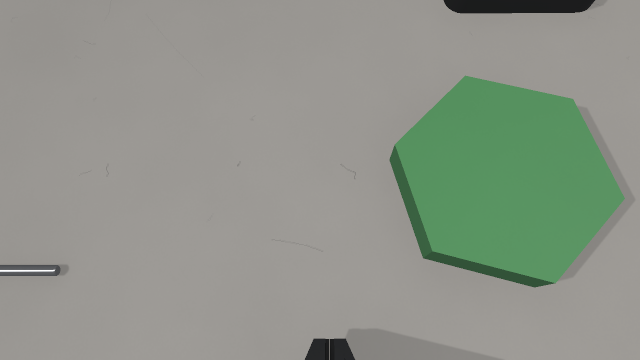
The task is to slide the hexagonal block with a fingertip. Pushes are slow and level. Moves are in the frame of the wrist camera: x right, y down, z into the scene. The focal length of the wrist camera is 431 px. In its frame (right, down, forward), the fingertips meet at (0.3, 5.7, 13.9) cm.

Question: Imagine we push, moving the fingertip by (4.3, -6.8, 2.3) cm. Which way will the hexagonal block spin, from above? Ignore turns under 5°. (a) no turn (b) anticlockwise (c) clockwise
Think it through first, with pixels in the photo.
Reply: The push goes from (329, 356) to (443, 149).
In the photo, it goes mostly up.
The center of mass is at (498, 177).
The push's line passes left of the center of mass.
Pushing up, left of the center of mass, turns it clockwise.
Answer: c
